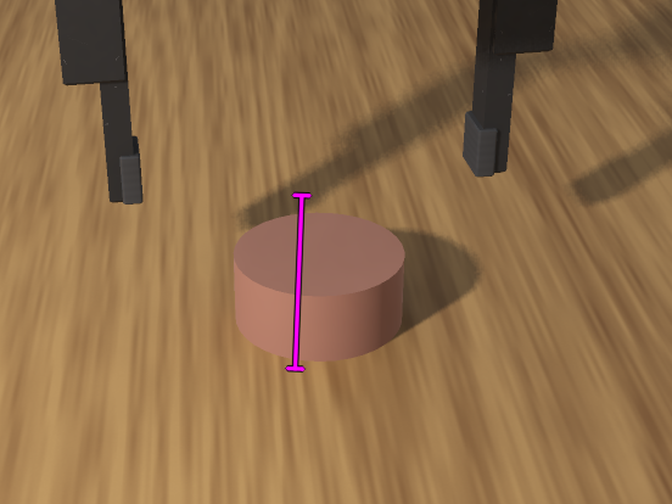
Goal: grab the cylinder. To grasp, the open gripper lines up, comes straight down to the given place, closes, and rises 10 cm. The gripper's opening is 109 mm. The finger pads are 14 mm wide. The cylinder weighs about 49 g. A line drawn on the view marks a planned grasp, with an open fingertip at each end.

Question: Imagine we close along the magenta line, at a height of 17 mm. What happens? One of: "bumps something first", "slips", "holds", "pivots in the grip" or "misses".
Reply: holds
